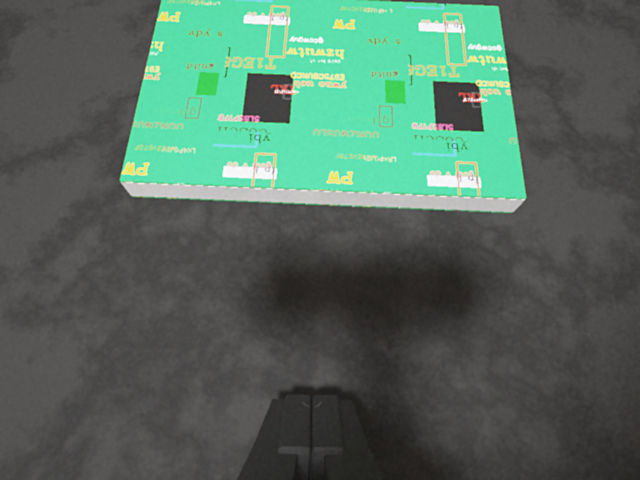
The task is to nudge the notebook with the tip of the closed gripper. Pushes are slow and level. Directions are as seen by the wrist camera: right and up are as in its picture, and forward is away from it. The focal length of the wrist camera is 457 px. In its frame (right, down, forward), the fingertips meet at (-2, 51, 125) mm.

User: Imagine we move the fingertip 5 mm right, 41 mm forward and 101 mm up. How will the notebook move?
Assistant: It slides along with almost no turn.
